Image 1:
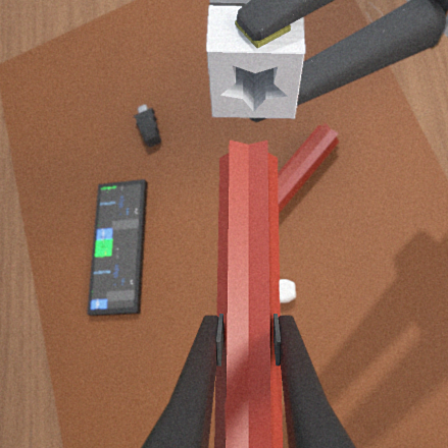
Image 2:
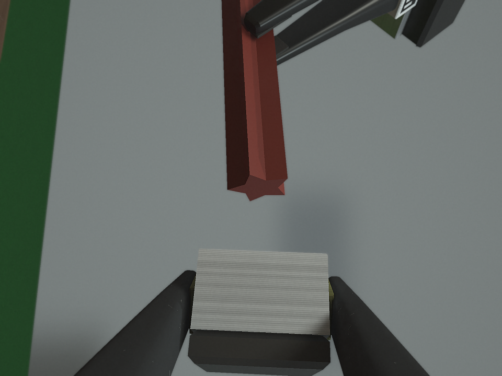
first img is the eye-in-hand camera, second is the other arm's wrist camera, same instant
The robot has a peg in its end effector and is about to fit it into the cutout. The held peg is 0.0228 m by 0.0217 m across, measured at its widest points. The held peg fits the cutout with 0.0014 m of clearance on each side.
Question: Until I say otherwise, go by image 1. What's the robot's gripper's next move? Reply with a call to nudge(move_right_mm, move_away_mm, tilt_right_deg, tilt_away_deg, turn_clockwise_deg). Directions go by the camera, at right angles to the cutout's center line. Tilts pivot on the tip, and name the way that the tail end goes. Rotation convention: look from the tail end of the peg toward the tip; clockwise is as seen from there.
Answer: nudge(2.0, -2.0, -1, -6, 1)
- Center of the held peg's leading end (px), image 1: (248, 153)
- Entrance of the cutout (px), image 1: (254, 87)
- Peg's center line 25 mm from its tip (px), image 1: (248, 213)
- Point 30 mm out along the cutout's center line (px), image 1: (253, 149)
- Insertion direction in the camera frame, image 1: [0.01, -0.93, 0.38]
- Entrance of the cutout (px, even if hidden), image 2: (262, 267)
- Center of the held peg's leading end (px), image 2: (259, 188)
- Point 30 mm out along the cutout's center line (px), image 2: (265, 186)
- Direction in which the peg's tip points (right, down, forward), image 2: [0.06, 0.90, -0.42]
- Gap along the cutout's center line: 30.2 mm
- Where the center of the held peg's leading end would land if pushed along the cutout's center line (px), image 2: (256, 269)
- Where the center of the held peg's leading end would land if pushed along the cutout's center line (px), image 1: (249, 91)
